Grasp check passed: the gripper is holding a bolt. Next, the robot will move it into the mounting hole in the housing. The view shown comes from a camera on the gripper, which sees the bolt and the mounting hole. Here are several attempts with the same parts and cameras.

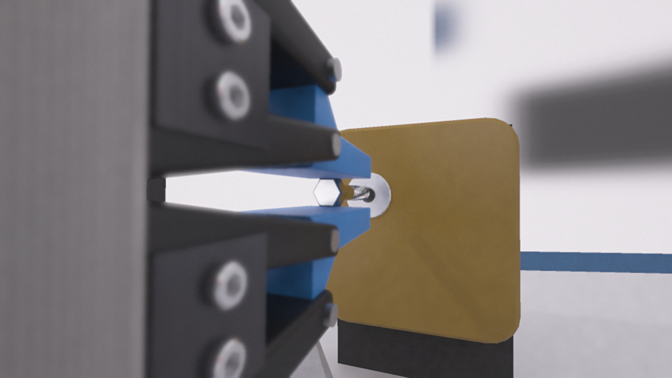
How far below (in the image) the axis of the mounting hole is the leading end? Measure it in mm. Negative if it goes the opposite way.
-1.0
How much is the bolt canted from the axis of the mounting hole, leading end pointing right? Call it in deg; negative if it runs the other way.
5
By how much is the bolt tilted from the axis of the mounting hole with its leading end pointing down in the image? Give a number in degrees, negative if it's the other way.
0
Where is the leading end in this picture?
(363, 193)
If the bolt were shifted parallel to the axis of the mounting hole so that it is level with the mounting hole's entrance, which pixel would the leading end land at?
(371, 193)

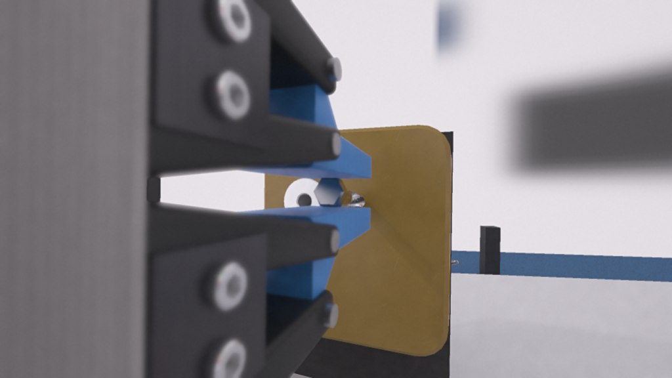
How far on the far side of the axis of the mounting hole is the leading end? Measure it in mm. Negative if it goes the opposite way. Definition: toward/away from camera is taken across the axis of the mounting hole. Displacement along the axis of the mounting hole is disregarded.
-25.9
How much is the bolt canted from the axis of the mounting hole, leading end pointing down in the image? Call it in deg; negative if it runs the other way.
7
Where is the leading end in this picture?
(358, 202)
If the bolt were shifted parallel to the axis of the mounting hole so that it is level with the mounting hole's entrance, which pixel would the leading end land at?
(359, 201)

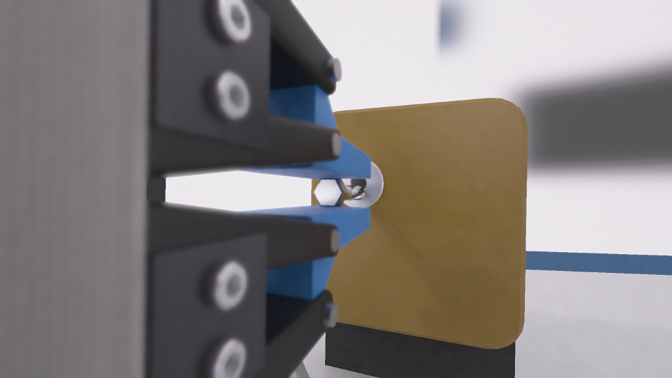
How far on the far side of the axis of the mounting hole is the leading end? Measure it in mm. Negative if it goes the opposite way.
-0.4
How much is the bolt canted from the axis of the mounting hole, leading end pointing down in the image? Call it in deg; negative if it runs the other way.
0
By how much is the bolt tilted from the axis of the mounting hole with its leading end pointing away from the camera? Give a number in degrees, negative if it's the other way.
0
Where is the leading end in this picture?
(358, 192)
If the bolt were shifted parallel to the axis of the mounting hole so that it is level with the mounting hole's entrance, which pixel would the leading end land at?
(358, 192)

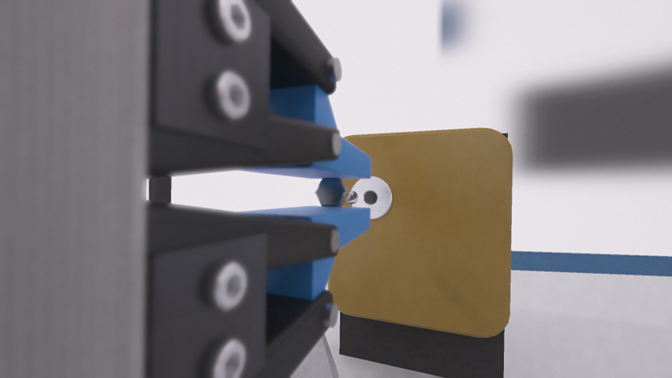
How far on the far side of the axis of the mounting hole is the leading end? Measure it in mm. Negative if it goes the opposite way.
1.2
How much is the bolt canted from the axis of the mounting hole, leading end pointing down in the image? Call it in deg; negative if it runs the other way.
3
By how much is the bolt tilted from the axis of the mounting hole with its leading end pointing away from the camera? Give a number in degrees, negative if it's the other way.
7
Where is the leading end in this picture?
(351, 197)
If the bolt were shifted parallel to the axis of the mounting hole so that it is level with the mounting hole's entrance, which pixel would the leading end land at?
(367, 196)

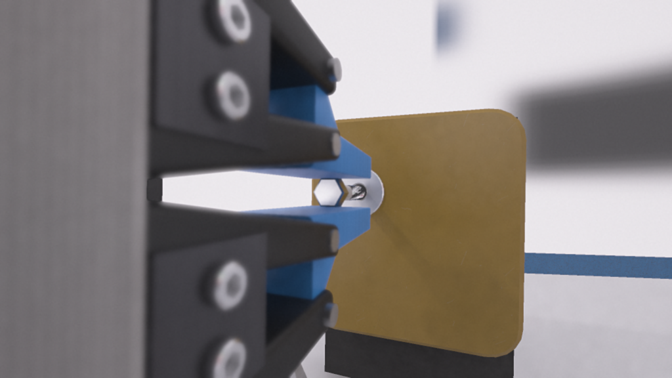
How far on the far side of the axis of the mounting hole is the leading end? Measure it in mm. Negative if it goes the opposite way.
-0.2
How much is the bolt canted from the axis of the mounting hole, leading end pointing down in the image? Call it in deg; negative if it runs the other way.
0
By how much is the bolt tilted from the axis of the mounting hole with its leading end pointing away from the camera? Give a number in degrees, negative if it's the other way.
0
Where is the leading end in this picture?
(357, 192)
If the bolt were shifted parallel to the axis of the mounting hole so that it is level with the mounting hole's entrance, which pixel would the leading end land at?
(359, 192)

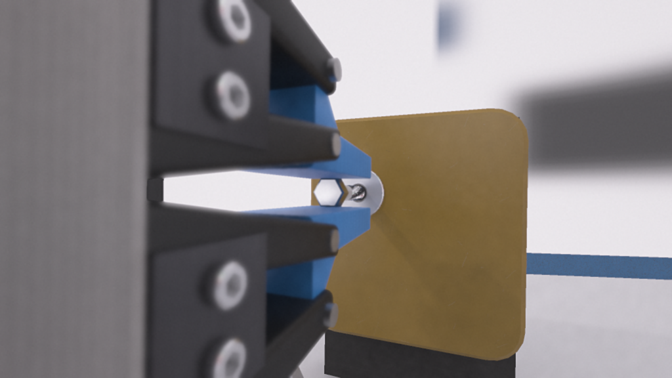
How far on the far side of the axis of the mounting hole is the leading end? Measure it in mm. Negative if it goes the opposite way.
0.0
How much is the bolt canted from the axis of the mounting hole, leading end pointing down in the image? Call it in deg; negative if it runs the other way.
0
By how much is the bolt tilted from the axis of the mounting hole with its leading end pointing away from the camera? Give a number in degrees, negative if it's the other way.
0
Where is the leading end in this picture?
(358, 192)
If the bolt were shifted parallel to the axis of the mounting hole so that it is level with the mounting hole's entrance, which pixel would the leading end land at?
(358, 192)

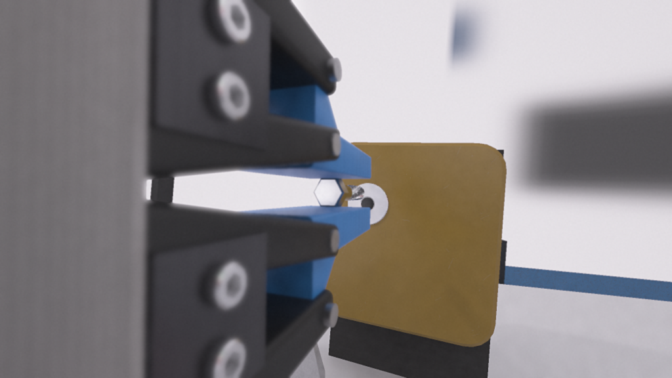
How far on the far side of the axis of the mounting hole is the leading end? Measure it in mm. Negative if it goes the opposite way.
-4.2
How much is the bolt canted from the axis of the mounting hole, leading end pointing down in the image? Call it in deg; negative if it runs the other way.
-2
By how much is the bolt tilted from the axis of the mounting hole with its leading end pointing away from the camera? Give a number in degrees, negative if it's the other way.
1
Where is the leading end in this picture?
(358, 192)
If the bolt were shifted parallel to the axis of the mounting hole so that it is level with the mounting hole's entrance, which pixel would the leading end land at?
(375, 195)

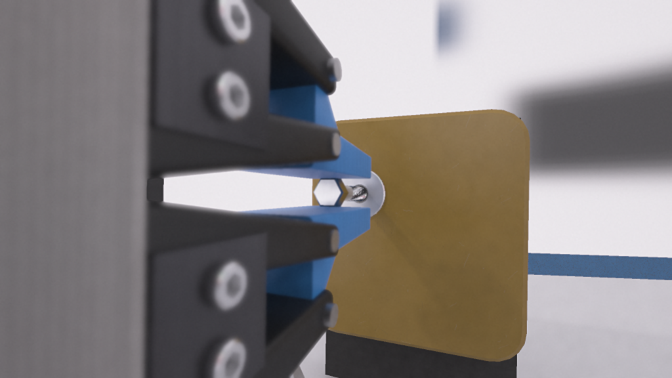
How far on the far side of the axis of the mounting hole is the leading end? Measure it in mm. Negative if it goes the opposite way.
-0.4
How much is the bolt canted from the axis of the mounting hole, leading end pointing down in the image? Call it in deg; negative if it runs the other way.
1
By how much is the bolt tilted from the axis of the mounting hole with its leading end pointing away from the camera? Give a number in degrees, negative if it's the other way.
-2
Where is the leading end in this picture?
(360, 193)
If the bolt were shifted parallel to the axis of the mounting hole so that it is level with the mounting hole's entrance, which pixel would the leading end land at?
(360, 193)
